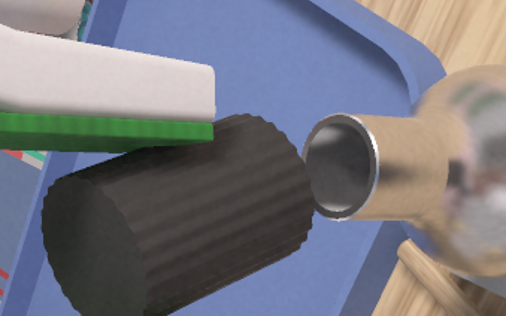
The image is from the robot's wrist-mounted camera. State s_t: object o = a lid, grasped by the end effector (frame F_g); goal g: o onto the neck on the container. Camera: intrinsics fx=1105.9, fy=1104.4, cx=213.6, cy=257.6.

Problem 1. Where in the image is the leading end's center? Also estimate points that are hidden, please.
(257, 186)
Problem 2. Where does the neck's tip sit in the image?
(336, 167)
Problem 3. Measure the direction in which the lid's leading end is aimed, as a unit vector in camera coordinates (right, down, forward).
[0.72, -0.33, 0.61]
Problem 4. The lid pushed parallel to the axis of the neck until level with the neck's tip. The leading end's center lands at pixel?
(308, 187)
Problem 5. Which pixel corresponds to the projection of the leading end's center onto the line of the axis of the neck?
(285, 165)
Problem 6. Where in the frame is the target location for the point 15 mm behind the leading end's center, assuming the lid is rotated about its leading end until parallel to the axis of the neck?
(173, 185)
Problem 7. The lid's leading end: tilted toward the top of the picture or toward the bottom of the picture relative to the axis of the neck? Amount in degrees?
18 degrees up
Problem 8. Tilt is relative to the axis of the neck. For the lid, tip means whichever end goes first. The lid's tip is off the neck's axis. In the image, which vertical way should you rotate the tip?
Down
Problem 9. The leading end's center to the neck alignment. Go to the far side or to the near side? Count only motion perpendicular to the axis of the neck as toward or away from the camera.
Near side
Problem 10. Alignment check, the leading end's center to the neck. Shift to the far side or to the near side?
Near side
